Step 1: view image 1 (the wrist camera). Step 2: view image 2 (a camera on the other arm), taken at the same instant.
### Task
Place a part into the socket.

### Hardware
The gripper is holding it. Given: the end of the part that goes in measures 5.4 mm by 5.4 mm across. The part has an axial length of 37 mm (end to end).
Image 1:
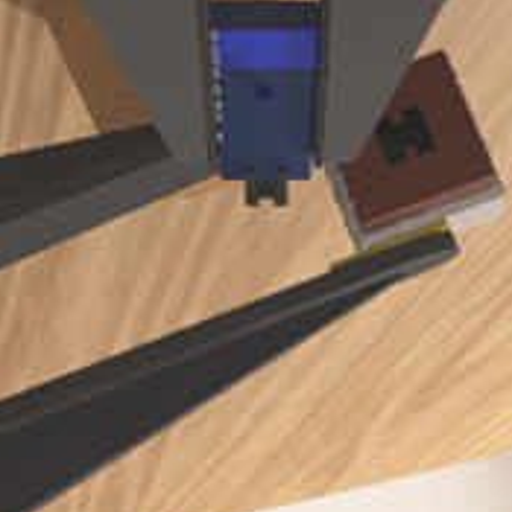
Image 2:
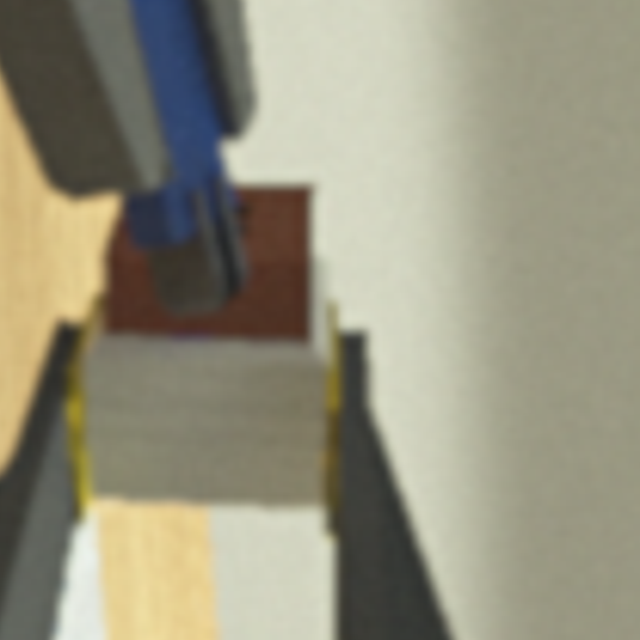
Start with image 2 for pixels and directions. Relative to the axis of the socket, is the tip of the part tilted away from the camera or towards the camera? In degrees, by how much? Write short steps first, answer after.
If it were straight, the part would be seen about 63° from end-on
It's seen about 76° from end-on
Its tail end leans 76 - 63 = 13° away from the camera, so its tip points towards the camera
=> Towards, 13°
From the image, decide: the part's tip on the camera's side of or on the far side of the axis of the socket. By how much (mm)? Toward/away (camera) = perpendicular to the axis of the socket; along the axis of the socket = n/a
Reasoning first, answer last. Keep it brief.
Image 2: tip at (208, 305), socket at (214, 218)
Image 1: tip at (266, 193), socket at (403, 135)
Let g be the gap along the axis, d the offset away from image 2's camera, and s the offset to the right in image 2
s ≈ -0.4 mm
In image 2 it looks -6.8 mm out along the axis: 0.92 g + 0.4 d = -6.8
In image 1 it looks -17.5 mm across the axis (right is positive): 0.91 d + 0.41 s = -17.5
Solving: g = 0.9 mm, d = -19.1 mm
=> Camera's side, 19.1 mm
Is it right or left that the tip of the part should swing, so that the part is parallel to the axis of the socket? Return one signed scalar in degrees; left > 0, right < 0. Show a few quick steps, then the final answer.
Tip at (208, 305)
10 mm back along its center line: (175, 182)
If it were straight, that would be at (209, 186)
The difference has a component of 34.0 px left
At about 13.38 px/mm, that's 34.0 / 13.38 = 2.5 mm
Its tail end leans asin(2.5 / 10) = 14° that way, so its tip points right
=> +14
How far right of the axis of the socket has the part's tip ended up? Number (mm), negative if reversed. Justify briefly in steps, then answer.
Tip at (208, 305), socket at (214, 218)
Gap along the axis ≈ 0.9 mm
Pushed straight in, it lands at (208, 315)
Its miss has a component of 5.0 px left
Scale that way ≈ 12.09 px/mm
Offset = 5.0 / 12.09 = 0.4 mm
=> -0.4
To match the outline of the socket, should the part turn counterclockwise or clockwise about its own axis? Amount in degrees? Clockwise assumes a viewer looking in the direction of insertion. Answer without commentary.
Counterclockwise, 19°
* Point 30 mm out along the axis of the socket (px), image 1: (402, 64)
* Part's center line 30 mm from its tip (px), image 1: (264, 52)
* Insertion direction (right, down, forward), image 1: [0.09, 0.19, 0.98]
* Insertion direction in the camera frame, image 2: [-0.03, 0.94, 0.33]
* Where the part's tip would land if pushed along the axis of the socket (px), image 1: (267, 194)
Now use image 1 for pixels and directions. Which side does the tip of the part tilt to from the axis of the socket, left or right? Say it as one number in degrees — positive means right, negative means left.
-5
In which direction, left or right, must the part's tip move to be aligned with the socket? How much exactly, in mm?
Right, 17.5 mm
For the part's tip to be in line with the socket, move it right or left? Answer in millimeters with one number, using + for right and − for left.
+17.5
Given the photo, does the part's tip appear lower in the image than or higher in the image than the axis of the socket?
Lower
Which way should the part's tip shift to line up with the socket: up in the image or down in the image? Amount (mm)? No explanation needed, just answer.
Up, 7.5 mm
